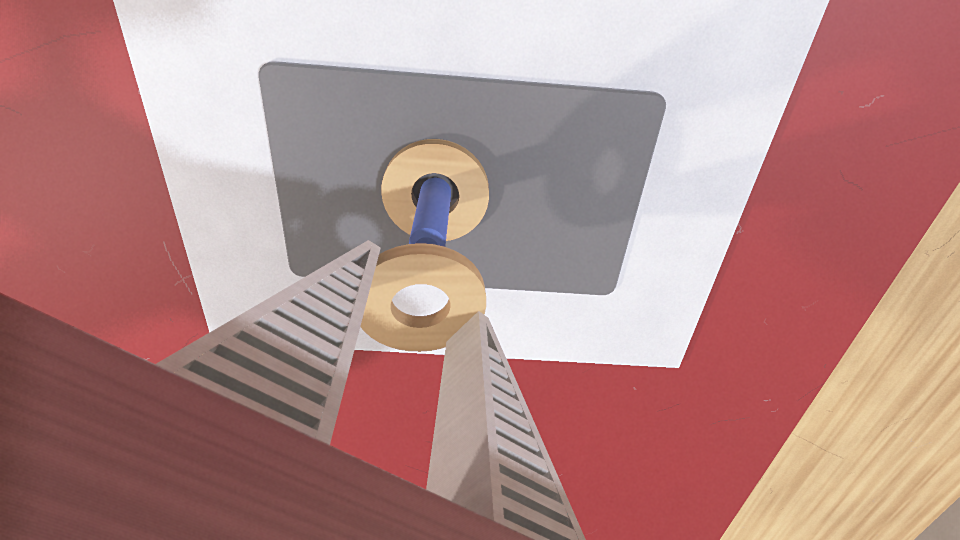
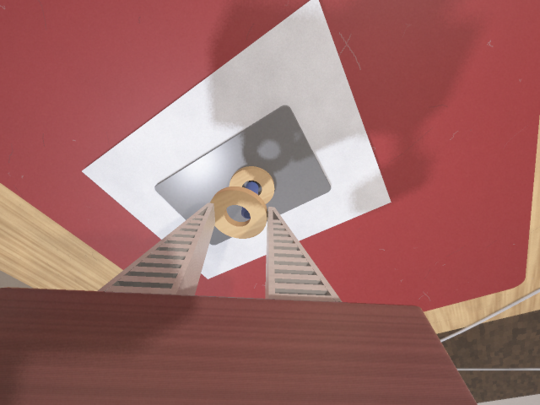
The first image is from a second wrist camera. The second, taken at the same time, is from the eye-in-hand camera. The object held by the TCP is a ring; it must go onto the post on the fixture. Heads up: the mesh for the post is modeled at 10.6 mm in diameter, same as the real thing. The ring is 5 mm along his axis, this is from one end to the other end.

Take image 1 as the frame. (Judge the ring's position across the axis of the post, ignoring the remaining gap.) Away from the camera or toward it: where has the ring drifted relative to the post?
Away from it

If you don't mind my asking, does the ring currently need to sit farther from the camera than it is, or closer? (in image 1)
closer

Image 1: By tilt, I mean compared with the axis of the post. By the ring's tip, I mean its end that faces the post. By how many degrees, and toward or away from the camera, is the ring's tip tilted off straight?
4 degrees, toward the camera.

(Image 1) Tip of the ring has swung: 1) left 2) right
1
